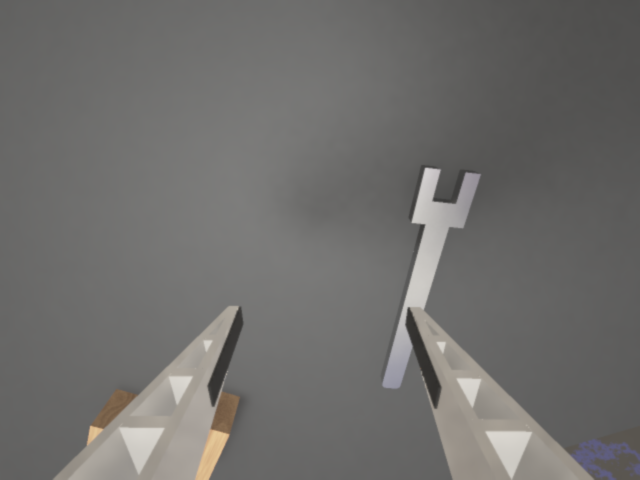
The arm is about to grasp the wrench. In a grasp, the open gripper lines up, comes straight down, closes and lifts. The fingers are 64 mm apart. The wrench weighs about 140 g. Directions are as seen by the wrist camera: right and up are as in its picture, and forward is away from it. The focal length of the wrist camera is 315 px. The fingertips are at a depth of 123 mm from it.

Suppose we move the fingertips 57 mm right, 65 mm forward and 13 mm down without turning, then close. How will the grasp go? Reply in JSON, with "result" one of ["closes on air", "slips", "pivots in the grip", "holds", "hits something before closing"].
{"result": "closes on air"}

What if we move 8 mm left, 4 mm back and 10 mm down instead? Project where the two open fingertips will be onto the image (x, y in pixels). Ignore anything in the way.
(219, 343) and (388, 344)

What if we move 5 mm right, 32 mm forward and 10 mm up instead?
(268, 278) and (398, 279)

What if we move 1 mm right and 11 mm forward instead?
(251, 309) and (401, 309)

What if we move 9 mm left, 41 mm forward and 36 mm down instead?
(245, 365) and (367, 366)
